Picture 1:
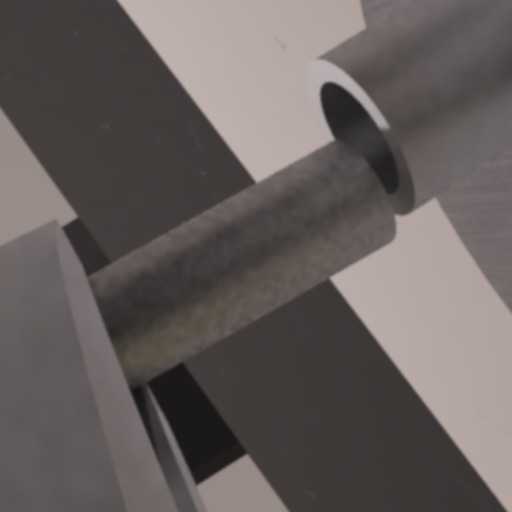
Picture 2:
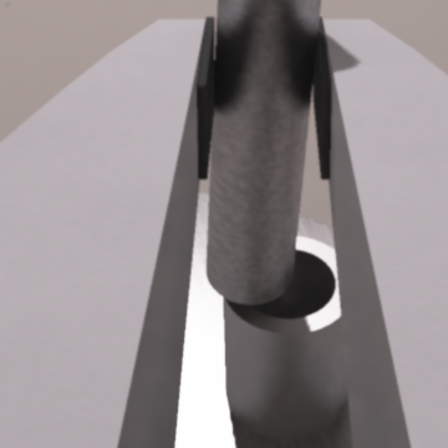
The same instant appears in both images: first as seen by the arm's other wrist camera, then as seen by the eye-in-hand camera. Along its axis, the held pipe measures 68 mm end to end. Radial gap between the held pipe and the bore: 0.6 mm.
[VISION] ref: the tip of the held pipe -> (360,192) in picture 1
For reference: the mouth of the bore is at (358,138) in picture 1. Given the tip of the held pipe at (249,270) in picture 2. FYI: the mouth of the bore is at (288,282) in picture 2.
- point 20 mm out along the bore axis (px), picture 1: (200,235)
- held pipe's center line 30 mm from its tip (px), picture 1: (121,326)
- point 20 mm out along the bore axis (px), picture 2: (290,178)
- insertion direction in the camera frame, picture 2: [0.00, 0.83, 0.56]
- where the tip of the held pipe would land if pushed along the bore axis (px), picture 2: (249,281)
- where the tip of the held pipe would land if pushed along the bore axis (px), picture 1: (376,182)

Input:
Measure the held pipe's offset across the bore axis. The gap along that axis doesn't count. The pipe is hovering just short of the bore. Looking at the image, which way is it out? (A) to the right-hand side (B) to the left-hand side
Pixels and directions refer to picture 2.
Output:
B

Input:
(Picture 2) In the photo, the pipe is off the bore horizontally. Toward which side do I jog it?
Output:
The right side

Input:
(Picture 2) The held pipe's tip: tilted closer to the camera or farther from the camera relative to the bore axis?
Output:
farther

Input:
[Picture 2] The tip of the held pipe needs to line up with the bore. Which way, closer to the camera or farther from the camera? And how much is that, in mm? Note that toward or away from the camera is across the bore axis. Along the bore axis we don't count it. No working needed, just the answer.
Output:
closer, 0.3 mm

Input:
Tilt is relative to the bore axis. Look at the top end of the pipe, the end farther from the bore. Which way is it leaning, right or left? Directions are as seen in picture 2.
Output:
Right

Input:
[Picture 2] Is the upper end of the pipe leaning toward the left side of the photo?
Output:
No
